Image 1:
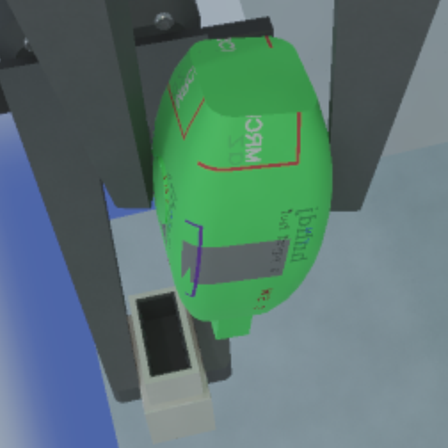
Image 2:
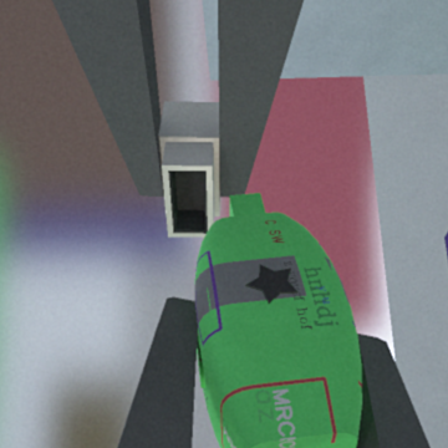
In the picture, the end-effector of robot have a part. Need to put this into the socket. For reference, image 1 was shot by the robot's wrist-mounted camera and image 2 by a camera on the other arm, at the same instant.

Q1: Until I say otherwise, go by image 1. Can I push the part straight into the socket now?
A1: Not yet. Swing the part's rear end 9 degrees to the left and 2 degrees toward the viewer, pivoting on its leading end. Move the part 13.2 mm to the left and 0.7 mm toward the viewer. Then push it straight in.
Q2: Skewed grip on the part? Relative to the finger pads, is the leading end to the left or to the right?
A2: Left
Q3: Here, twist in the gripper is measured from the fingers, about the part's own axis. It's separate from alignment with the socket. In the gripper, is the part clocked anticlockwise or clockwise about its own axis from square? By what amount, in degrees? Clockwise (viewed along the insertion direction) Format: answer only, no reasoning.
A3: 17 degrees anticlockwise
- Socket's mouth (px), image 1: [162, 332]
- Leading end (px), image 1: [222, 303]
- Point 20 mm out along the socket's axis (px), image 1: [151, 276]
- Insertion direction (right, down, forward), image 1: [0.01, 0.60, 0.80]
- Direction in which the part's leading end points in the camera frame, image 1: [-0.13, 0.64, 0.76]
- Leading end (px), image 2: [244, 223]
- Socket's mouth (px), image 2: [188, 203]
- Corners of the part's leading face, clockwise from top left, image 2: [229, 195], [259, 192], [257, 248], [230, 251]
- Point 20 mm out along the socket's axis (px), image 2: [183, 265]
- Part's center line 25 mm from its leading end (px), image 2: [263, 306]
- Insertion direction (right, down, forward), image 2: [0.04, -0.71, 0.70]
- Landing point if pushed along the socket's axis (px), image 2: [244, 204]
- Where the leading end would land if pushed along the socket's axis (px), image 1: [223, 320]
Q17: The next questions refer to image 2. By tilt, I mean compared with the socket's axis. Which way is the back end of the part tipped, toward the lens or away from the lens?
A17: Toward the lens
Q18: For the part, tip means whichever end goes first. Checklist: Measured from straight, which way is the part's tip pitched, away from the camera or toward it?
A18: The tip is pitched 2° away from the camera.
